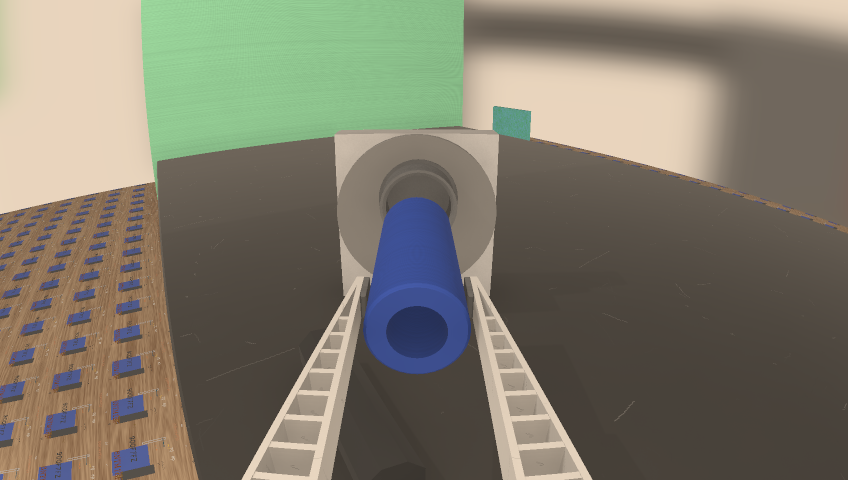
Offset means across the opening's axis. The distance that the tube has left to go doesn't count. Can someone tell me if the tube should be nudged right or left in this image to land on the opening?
It should be nudged right.
